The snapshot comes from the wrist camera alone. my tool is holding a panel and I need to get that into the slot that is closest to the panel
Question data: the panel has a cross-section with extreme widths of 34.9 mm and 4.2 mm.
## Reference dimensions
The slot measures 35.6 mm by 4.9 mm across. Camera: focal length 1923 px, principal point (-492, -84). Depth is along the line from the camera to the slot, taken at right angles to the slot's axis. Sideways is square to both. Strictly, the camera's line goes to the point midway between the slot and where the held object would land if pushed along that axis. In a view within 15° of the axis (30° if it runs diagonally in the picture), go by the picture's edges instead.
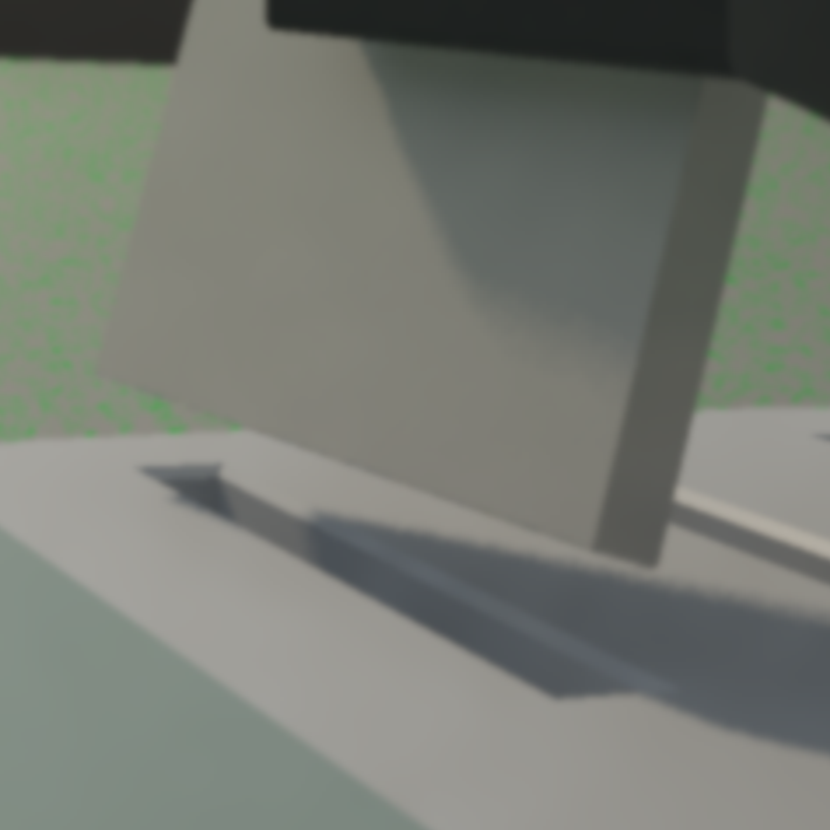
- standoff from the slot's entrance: 5.2 mm
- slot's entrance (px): (358, 559)
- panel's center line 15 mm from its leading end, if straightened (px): (331, 172)
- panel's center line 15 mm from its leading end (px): (401, 183)
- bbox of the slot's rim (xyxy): [145, 466, 657, 693]
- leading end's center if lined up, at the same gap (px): (358, 459)
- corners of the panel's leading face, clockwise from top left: (93, 374), (147, 390), (657, 571), (590, 552)
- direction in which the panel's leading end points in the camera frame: [-0.30, 0.95, -0.11]
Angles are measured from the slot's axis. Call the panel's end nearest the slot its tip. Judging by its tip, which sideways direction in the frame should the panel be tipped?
Right
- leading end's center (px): (331, 457)
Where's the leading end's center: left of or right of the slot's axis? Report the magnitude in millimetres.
left, 1.3 mm
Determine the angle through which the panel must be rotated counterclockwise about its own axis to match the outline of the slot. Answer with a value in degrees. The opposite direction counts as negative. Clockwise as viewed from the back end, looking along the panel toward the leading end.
-10
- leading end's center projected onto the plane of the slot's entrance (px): (331, 557)
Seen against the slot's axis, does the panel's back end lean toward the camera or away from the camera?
away
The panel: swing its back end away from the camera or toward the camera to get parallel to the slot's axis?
toward
